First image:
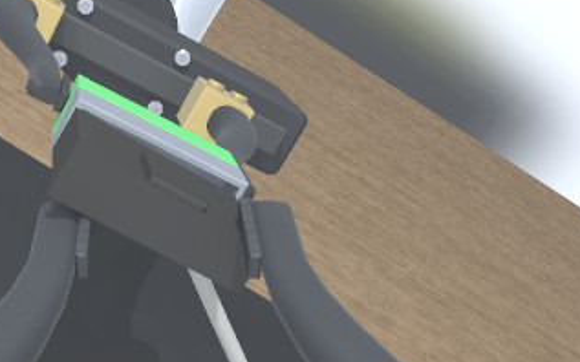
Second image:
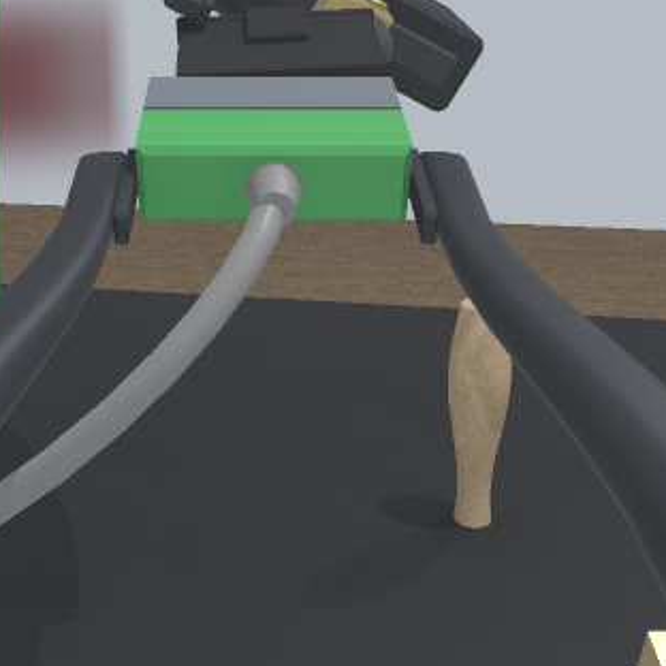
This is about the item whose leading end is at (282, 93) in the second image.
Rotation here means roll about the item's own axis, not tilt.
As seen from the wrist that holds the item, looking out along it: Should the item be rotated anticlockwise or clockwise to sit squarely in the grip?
anticlockwise

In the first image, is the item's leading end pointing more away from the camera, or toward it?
away

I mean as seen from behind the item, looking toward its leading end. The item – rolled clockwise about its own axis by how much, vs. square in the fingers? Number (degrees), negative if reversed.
31
